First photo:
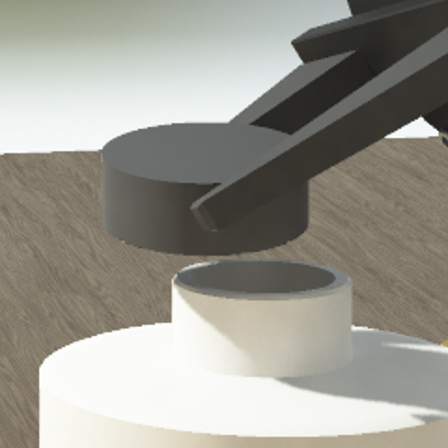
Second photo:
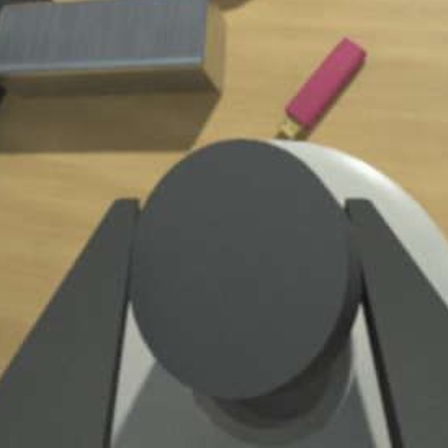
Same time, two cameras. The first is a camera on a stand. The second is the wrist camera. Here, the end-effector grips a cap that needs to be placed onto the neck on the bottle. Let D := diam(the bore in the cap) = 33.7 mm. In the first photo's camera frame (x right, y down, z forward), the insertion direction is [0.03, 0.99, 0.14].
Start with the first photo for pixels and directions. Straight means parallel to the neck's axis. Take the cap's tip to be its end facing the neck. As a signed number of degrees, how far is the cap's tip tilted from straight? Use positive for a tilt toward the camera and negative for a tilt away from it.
-7°
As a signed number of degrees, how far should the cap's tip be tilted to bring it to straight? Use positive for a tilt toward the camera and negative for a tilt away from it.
+7°
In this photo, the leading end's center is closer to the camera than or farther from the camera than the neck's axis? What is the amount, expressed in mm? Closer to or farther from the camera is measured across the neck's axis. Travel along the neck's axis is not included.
2.9 mm closer
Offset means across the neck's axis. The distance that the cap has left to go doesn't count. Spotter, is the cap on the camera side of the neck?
Yes
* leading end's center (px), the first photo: (204,222)
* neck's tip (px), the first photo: (261,276)
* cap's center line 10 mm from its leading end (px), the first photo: (204,170)
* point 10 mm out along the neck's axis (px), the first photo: (261,223)
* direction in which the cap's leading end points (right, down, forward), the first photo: [0.06, 0.96, 0.26]
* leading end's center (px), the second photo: (256,266)
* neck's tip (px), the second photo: (262,337)
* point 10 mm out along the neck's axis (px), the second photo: (251,337)
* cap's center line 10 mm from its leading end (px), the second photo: (238,257)
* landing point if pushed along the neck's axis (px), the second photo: (267,272)
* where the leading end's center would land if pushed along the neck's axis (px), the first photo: (205,279)
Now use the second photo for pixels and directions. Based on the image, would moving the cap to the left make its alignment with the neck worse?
No
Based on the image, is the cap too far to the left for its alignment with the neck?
No
